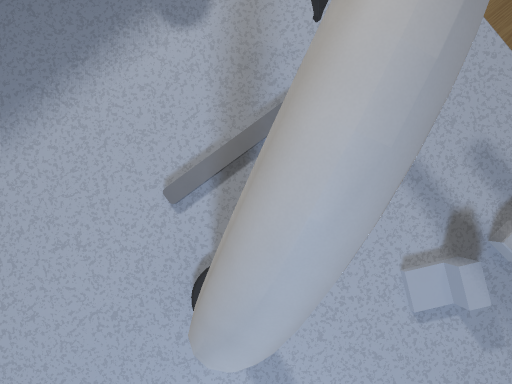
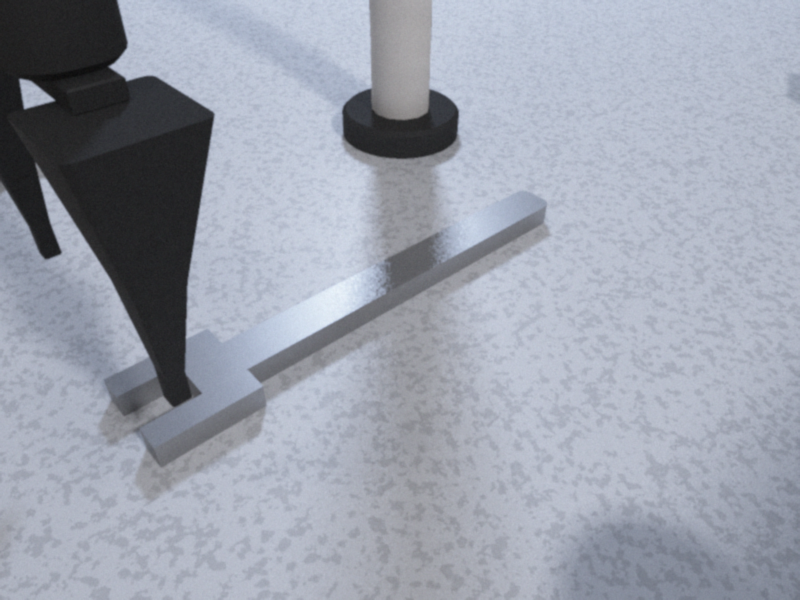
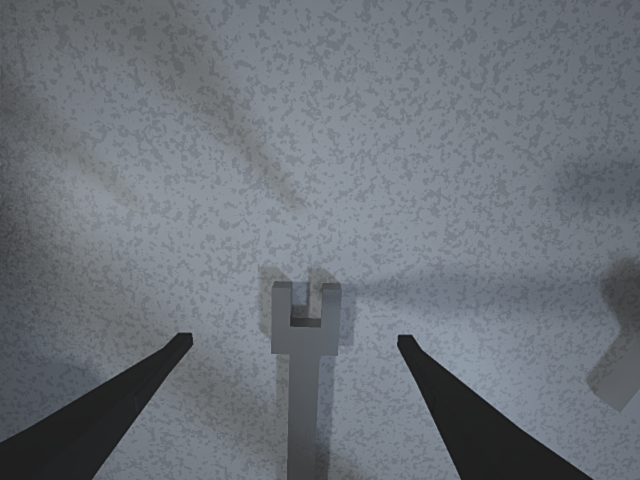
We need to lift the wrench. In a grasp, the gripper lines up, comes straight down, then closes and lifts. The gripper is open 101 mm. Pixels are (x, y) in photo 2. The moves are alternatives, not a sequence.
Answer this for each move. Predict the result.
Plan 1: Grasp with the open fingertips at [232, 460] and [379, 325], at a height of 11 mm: The fingers miss it, and close on air.
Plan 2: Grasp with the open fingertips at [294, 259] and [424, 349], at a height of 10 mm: It's held firmly, and lifts cleanly.
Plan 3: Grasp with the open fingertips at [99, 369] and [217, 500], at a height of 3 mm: It swings in the fingers, since they grip too far from its center of mass.
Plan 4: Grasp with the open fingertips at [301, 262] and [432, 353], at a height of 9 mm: It's held firmly, and lifts cleanly.
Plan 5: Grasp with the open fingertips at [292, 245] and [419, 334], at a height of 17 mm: The fingers miss it, and close on air.
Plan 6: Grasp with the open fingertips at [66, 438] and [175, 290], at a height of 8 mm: A finger catches its edge, and pushes it aside.
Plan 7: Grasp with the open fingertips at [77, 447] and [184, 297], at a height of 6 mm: It slips out as the fingers close.
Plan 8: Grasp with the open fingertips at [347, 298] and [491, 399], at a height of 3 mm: A finger hits the wrench on the way in.
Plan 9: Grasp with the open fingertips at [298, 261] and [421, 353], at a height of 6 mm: It's held firmly, and lifts cleanly.
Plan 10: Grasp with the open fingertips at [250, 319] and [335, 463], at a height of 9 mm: It swings in the fingers, since they grip too far from its center of mass.
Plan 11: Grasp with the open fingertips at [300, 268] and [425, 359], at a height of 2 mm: It's held firmly, and lifts cleanly.
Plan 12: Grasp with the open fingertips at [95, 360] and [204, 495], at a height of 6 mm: It swings in the fingers, since they grip too far from its center of mass.
